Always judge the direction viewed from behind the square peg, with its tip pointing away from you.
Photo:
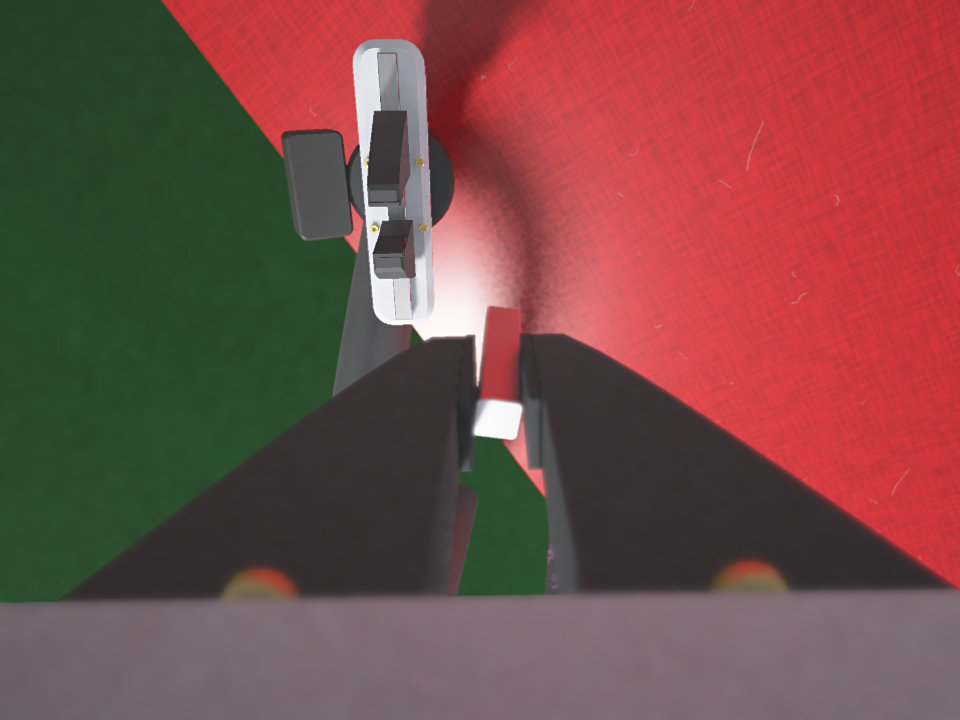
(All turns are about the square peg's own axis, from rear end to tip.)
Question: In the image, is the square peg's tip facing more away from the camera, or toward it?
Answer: away

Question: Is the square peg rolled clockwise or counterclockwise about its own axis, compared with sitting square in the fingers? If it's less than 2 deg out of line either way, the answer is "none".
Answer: clockwise

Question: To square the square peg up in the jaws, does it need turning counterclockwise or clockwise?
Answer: counterclockwise
